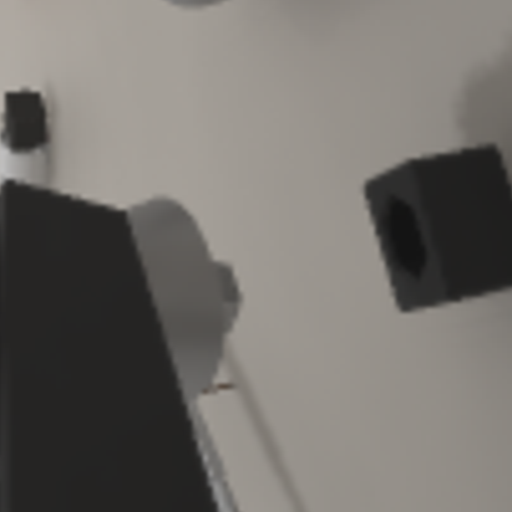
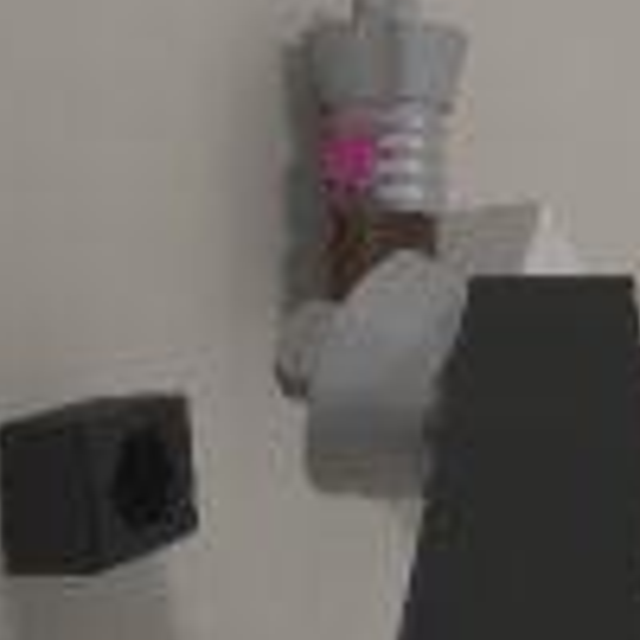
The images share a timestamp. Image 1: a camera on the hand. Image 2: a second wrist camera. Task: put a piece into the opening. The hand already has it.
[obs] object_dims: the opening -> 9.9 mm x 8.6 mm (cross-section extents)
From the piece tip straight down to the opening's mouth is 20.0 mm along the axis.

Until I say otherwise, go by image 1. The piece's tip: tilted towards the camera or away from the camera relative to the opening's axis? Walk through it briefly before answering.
If it were straight, the piece would be seen about 73° from end-on
It's seen about 53° from end-on
Its rear end leans 73 - 53 = 20° towards the camera, so its tip points away from the camera
So: away
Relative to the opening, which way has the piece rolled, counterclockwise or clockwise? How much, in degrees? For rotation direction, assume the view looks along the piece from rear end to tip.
15 degrees counterclockwise
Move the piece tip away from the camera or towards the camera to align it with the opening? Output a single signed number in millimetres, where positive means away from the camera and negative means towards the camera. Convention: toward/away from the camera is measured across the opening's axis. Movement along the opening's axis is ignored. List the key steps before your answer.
Image 1: tip at x=219, y=295, opening at x=402, y=238
Image 2: tip at x=296, y=345, opening at x=146, y=478
Let g be the gap along the axis, d the offset away from image 1's camera, and s the offset downward in image 1
s ≈ 2.2 mm
In image 1 it looks 23.2 mm out along the axis: 0.9 g + 0.43 d = 23.2
In image 2 it looks -11.6 mm across the axis (down is positive): -0.99 d + 0.14 s = -11.6
Solving: g = 20.0 mm, d = 12.0 mm
So: -12.0
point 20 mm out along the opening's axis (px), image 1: x=246, y=270
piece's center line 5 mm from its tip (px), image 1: x=186, y=298
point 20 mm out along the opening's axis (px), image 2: x=316, y=473
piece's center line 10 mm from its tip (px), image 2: x=388, y=375
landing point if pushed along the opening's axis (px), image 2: x=128, y=357
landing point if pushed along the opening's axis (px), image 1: x=366, y=265
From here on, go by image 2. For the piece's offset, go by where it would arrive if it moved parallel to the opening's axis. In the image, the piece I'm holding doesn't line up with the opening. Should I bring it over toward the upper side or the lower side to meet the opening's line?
lower
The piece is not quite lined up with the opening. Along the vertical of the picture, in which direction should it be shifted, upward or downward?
Downward
